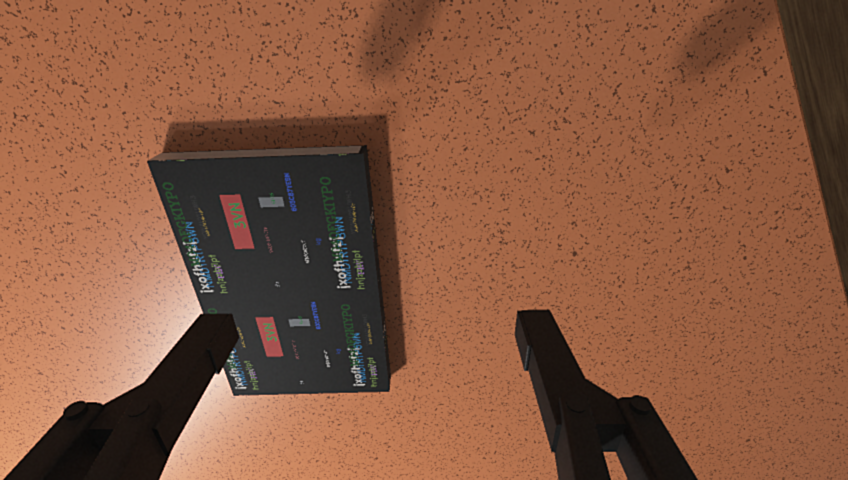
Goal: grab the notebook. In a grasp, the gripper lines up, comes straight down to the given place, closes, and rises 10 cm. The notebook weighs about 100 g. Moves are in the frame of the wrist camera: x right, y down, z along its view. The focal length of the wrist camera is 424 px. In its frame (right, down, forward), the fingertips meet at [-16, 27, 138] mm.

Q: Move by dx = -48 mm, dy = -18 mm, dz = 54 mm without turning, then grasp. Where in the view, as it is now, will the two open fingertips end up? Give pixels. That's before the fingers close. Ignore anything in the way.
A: [184, 261] and [384, 259]

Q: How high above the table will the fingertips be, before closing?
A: 7 mm

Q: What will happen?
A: It's held firmly, and lifts cleanly.

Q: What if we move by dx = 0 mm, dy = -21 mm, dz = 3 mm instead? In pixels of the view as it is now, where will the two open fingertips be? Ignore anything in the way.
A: [240, 259] and [513, 256]

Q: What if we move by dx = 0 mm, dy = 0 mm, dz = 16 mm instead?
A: [255, 316] and [506, 314]

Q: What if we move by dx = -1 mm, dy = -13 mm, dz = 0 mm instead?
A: [233, 285] and [512, 281]

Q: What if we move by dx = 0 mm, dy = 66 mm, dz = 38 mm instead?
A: [276, 466] and [495, 464]

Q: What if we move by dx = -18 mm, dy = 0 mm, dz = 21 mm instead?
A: [213, 314] and [455, 311]

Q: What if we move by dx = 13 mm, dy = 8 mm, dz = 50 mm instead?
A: [315, 321] and [520, 319]
